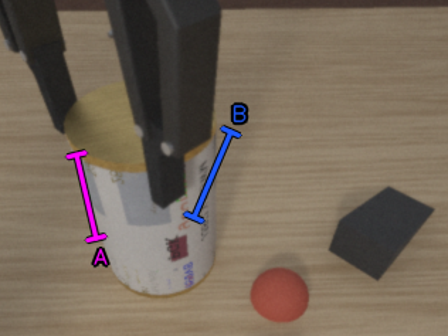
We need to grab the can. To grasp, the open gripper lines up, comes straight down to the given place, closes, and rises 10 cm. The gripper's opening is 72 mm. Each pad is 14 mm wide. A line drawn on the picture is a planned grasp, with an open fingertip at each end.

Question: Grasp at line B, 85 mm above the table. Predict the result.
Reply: It slips out as the fingers close.
